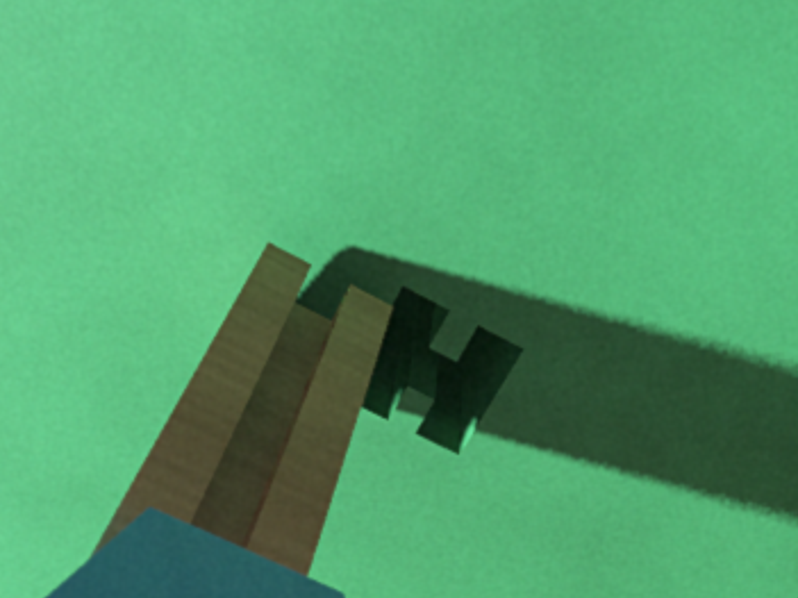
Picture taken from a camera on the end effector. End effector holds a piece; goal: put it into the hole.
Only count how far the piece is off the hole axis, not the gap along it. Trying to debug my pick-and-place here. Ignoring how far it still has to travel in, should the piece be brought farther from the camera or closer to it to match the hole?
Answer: Farther
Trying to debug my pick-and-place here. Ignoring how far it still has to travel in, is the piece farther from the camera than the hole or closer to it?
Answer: Closer
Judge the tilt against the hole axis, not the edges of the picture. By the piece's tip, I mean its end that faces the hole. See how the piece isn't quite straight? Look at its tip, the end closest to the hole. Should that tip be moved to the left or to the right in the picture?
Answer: Left
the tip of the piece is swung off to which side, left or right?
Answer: right
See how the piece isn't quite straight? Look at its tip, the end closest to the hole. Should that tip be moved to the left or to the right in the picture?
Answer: Left
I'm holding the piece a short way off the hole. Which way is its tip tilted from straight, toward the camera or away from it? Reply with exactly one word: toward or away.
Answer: toward
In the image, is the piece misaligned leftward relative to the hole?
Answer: Yes
